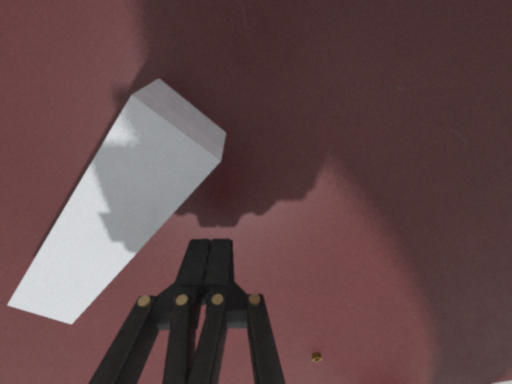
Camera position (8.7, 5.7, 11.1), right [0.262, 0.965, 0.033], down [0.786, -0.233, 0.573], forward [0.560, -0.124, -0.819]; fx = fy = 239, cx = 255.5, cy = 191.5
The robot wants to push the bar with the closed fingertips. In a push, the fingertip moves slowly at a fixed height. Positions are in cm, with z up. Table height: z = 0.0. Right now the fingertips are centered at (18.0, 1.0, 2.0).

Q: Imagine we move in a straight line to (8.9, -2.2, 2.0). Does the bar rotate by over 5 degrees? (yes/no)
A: yes
